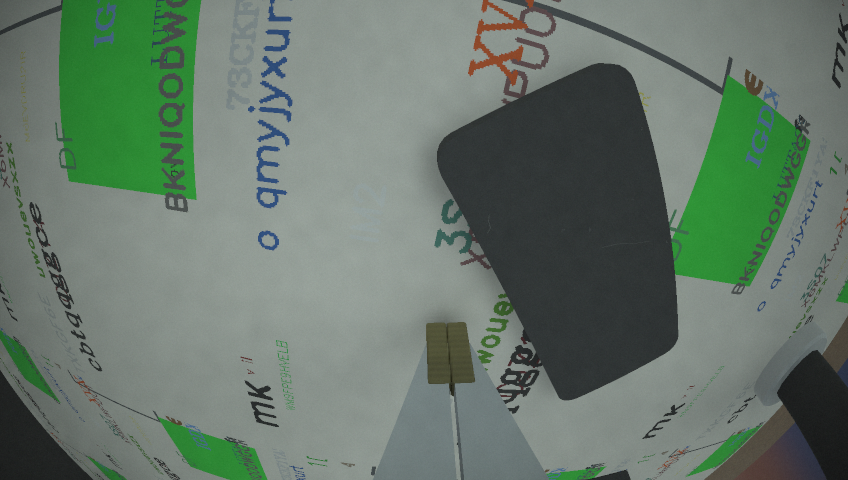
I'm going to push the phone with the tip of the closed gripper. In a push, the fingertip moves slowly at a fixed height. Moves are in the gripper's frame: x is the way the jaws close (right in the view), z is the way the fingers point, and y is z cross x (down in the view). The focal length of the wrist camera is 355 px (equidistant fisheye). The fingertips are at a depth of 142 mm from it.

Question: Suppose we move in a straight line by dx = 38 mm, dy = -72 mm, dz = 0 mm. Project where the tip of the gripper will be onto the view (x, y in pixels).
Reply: [564, 156]

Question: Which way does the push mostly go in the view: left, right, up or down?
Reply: up

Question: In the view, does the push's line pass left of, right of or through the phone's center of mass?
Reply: Left of it

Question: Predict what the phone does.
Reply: It slides, and turns clockwise by about 30° (seen from above).
